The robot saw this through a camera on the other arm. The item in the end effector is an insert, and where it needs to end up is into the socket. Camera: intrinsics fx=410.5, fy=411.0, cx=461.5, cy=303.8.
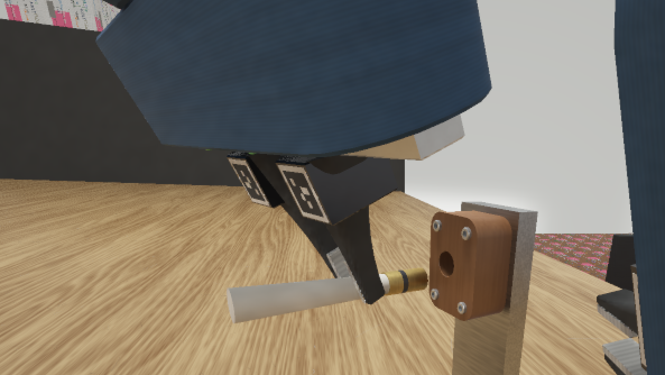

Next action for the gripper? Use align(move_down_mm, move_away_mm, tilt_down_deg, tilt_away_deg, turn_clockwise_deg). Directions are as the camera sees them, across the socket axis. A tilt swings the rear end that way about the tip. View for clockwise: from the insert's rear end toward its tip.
align(-4.5, -12.5, 0, 0, 0)
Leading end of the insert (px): [422, 278]
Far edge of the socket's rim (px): [439, 265]
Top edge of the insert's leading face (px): [420, 268]
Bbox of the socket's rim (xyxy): [439, 251, 453, 276]
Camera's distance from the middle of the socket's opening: 16.1 cm
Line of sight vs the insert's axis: 59 degrees
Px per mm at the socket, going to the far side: 1.5
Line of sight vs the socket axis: 55 degrees
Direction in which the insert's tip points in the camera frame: [0.79, -0.16, 0.59]
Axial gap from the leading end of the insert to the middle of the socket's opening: 4.1 mm
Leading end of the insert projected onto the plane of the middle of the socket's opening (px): [430, 277]
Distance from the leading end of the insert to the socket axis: 13.3 mm
